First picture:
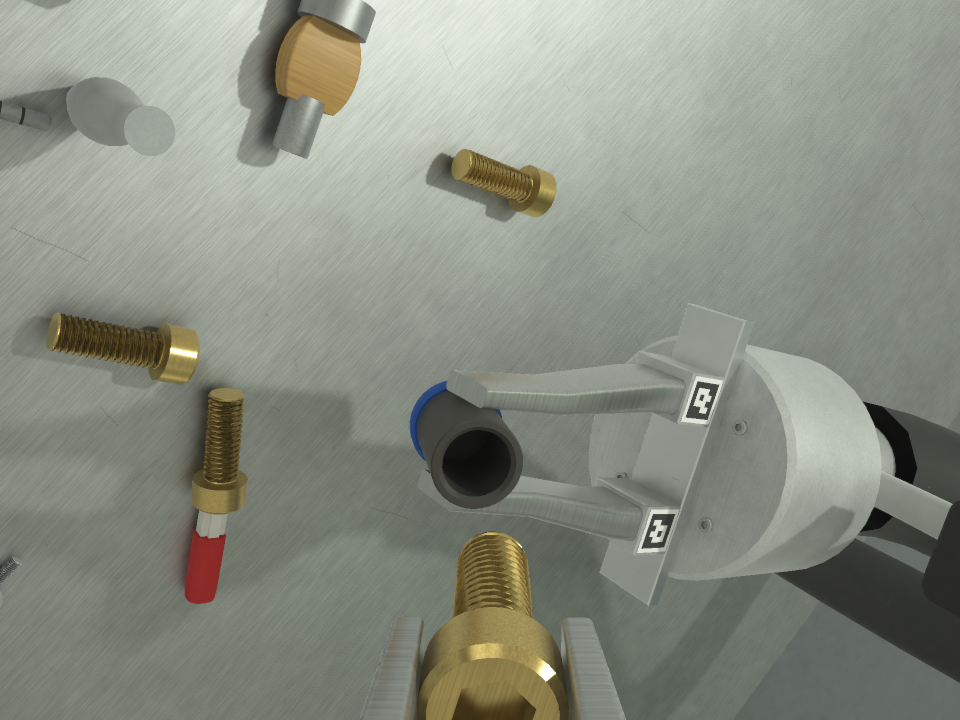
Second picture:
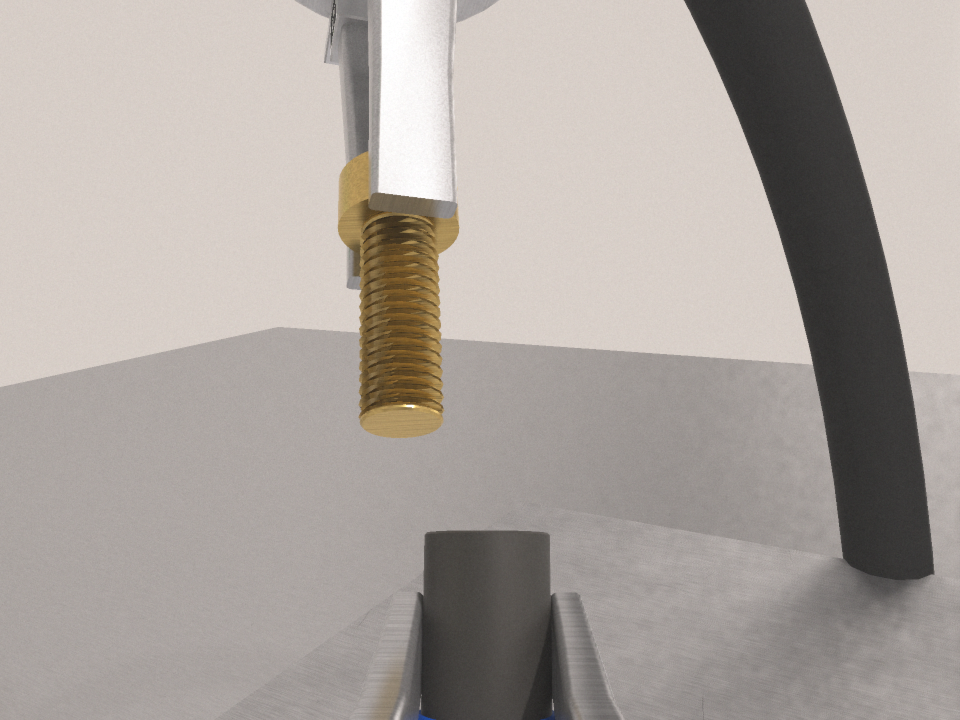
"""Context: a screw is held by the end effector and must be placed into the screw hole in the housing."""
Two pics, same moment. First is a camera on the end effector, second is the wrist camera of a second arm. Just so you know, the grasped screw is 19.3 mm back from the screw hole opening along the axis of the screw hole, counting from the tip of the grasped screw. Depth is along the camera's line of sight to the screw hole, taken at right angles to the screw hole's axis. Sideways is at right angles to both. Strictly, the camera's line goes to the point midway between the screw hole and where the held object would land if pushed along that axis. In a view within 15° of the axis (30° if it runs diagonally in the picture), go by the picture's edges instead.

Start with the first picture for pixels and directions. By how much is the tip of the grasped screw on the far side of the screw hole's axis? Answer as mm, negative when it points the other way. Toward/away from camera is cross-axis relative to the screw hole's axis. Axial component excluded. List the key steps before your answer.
The first picture: leading end at (492, 562), screw hole at (477, 465)
The second picture: leading end at (401, 424), screw hole at (487, 532)
Let g be the gap along the axis, d the offset away from the first picture's camera, and s the offset to the right in the first picture
s ≈ -6.9 mm
In the first picture it looks 20.7 mm out along the axis: 0.37 g + 0.93 d + 0.04 s = 20.7
In the second picture it looks 19.4 mm out along the axis: 1.0 g + 0.03 d + 0.03 s = 19.4
Solving: g = 19.2 mm, d = 14.9 mm
Answer: 14.9

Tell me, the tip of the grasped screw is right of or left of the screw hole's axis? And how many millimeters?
left, 6.9 mm

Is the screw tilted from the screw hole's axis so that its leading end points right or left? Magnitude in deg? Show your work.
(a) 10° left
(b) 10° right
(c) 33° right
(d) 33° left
Leading end at (492, 562)
50 mm back along its center line: (492, 697)
If it were straight, that would be at (551, 693)
The difference has a component of 54.4 px left
At about 6.01 px/mm, that's 54.4 / 6.01 = 9.1 mm
Its rear end leans asin(9.1 / 50) = 10° that way, so its leading end points right
Answer: b
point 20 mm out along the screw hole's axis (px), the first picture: (493, 495)
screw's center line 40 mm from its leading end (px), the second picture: (399, 240)
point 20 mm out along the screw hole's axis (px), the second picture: (487, 425)
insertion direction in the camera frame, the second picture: [0.00, 0.97, -0.24]
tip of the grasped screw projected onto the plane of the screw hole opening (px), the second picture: (398, 531)
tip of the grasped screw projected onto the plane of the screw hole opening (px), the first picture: (477, 528)

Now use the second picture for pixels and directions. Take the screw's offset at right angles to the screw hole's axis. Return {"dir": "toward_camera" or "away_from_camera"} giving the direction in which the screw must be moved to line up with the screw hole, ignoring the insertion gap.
{"dir": "away_from_camera"}

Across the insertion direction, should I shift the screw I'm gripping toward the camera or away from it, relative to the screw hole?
I should shift it away from the camera.
